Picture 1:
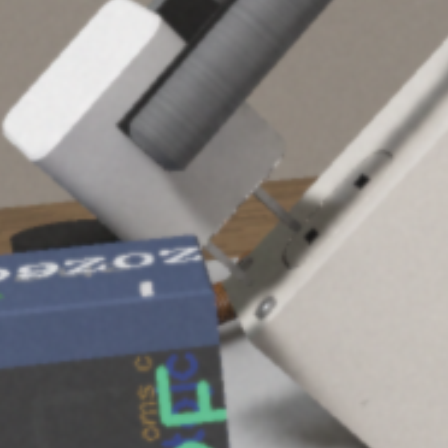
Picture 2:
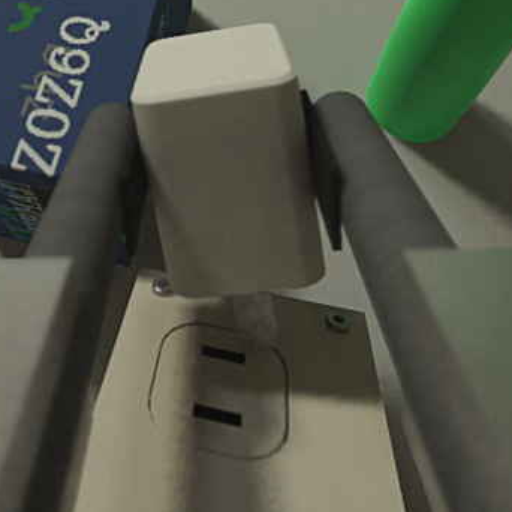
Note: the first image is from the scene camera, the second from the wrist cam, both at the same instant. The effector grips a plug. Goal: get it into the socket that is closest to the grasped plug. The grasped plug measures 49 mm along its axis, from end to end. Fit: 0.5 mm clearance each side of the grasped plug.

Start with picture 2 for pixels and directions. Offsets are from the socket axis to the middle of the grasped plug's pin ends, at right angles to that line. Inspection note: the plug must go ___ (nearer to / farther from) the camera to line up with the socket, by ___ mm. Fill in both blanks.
Nearer to, 13.9 mm

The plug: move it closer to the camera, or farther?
Closer

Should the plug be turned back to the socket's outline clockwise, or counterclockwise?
clockwise

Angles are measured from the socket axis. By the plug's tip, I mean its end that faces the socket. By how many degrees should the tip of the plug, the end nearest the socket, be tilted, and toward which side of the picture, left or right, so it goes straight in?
16° to the left

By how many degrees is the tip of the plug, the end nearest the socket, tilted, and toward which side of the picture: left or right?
16° to the right
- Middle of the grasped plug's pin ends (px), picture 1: x=269, y=252
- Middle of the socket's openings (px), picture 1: x=336, y=208
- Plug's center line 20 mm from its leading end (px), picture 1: x=194, y=183
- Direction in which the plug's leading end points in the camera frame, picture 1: [0.66, 0.59, 0.47]
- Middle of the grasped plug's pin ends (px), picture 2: x=257, y=320
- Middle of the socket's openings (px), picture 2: x=220, y=383
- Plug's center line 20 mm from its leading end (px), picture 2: x=240, y=219
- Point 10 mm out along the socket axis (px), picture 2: x=228, y=329
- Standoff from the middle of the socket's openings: 2.2 mm
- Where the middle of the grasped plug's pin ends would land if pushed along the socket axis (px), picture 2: x=256, y=331
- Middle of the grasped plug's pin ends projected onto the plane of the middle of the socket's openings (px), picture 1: x=278, y=260
